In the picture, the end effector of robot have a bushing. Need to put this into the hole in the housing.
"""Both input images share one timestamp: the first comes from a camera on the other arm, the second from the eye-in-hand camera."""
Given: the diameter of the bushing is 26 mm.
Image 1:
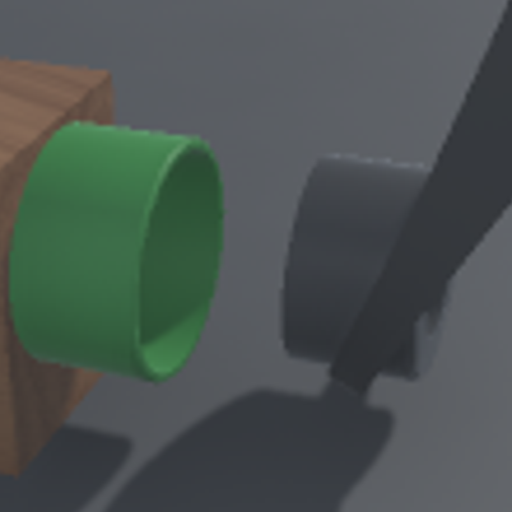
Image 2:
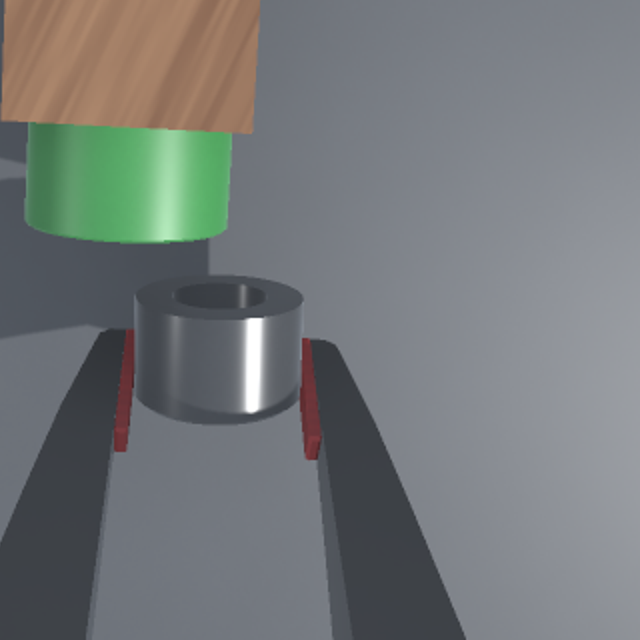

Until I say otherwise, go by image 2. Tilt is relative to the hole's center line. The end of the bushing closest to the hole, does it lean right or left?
It leans left.
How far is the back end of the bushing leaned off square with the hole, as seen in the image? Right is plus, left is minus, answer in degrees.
2°
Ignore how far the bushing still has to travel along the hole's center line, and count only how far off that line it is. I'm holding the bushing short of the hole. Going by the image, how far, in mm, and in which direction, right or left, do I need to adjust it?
14.5 mm, left
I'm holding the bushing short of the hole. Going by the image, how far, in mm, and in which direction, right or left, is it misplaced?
14.5 mm, right
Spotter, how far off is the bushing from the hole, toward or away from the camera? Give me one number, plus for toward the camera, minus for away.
-4.9 mm
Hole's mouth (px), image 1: [182, 262]
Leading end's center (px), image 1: [312, 257]
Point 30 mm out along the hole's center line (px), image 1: [432, 303]
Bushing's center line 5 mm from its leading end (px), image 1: [351, 263]
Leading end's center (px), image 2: [219, 295]
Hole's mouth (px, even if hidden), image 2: [127, 223]
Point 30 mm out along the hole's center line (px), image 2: [117, 419]
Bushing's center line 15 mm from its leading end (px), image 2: [217, 388]
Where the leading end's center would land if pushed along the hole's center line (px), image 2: [224, 222]
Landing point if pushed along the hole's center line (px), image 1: [225, 243]
